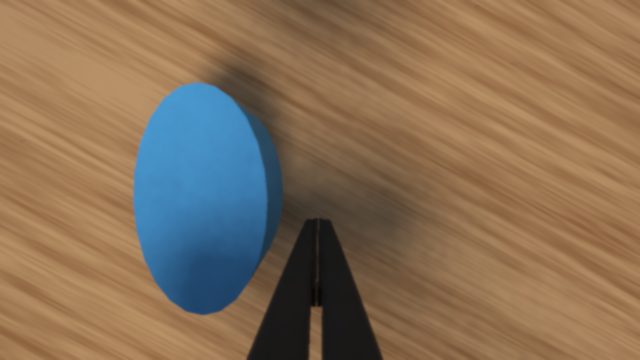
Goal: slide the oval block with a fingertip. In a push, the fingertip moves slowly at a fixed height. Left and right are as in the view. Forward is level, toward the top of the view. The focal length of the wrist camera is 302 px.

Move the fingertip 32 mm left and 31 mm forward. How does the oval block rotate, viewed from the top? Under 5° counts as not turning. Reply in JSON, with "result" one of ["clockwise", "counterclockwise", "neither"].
{"result": "counterclockwise"}

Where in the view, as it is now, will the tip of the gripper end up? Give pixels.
(242, 152)
